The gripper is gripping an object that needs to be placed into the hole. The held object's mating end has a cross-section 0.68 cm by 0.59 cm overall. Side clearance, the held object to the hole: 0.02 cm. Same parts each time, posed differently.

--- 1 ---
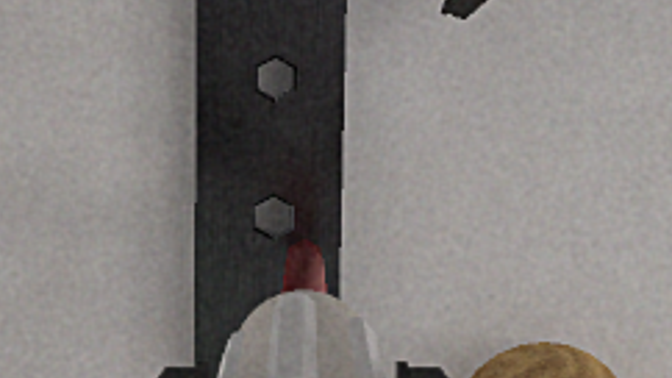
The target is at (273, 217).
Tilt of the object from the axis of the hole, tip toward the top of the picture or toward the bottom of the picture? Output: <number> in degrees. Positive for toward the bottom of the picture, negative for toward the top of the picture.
3
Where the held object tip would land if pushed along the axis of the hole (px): (304, 256)

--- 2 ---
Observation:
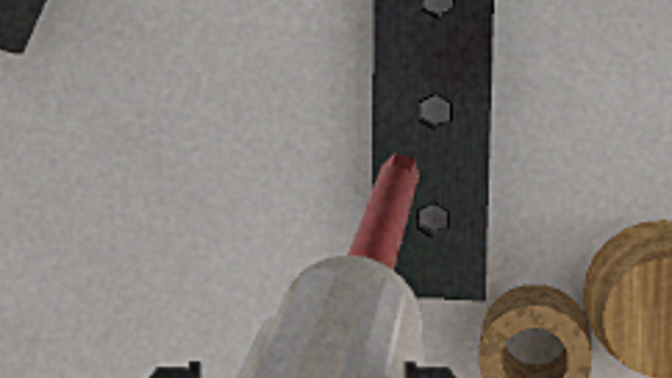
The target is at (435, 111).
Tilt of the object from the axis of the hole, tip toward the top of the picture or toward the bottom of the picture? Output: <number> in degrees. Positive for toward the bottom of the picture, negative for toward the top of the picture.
-2
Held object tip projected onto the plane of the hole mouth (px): (429, 111)

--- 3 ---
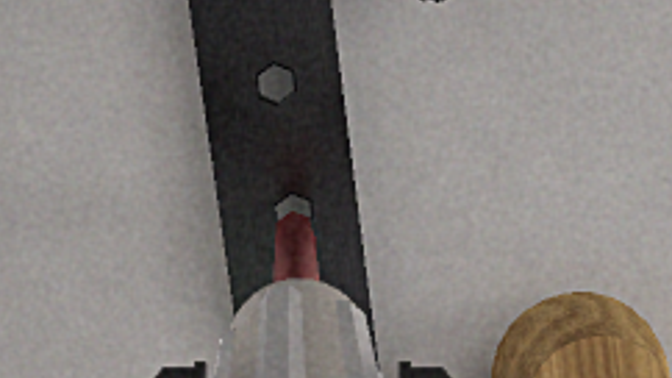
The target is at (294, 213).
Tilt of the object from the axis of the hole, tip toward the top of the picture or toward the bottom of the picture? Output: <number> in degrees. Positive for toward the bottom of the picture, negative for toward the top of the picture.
0
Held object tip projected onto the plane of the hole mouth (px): (294, 214)

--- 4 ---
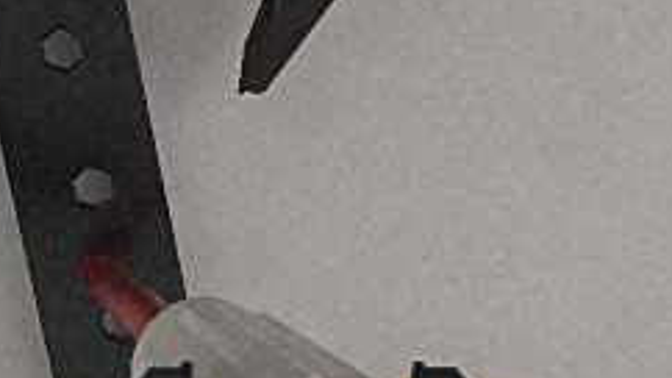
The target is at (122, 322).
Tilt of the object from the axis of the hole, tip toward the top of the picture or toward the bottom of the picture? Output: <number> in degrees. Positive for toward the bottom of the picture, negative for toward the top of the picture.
2
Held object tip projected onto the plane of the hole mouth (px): (94, 268)

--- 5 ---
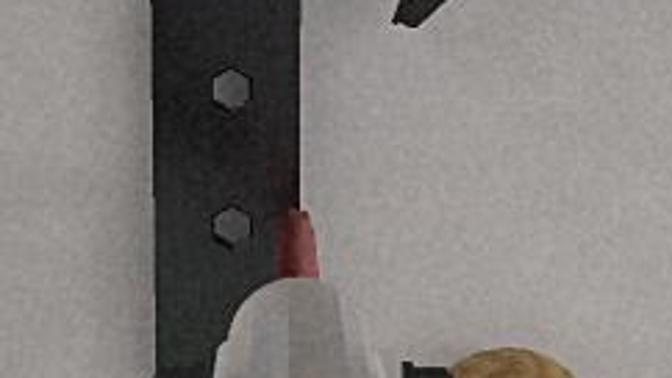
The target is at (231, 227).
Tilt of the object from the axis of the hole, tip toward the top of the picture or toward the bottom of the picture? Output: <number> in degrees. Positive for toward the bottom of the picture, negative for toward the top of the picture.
0
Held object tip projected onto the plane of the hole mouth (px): (294, 224)

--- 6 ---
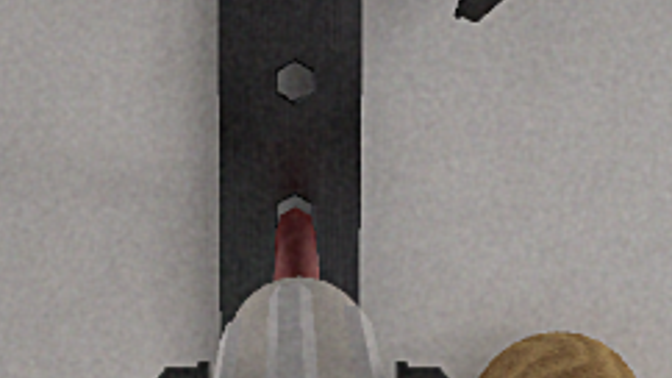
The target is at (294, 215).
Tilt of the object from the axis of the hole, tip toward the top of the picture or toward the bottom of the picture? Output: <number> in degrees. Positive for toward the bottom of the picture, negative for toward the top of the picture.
0
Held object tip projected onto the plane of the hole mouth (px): (294, 215)

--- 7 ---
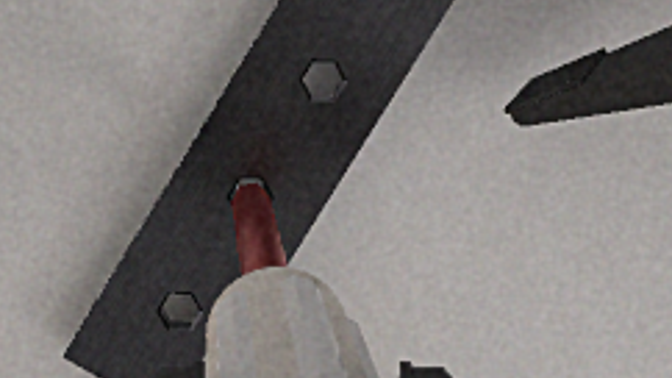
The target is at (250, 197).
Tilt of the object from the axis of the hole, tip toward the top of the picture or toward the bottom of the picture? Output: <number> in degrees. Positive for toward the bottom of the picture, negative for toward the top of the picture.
-2
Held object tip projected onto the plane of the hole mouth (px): (250, 197)

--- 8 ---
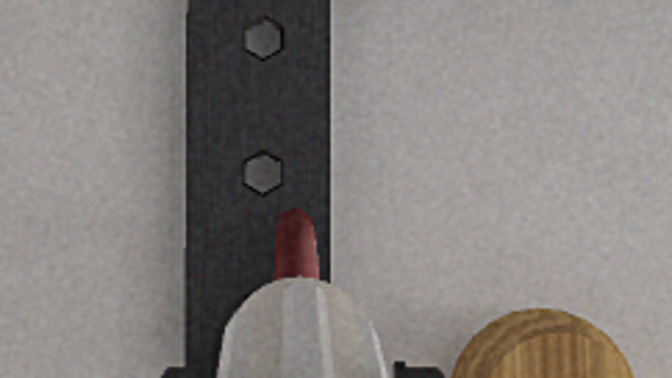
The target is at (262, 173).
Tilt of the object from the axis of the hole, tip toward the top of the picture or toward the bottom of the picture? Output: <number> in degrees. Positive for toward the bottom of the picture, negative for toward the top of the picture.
-13
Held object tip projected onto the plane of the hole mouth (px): (294, 225)
